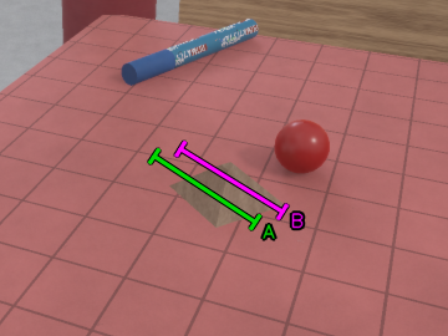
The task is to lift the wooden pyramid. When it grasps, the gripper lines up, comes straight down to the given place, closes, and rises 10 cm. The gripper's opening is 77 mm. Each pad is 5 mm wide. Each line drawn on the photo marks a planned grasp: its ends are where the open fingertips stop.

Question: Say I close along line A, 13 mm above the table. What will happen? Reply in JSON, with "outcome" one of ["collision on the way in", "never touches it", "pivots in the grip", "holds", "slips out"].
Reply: {"outcome": "never touches it"}
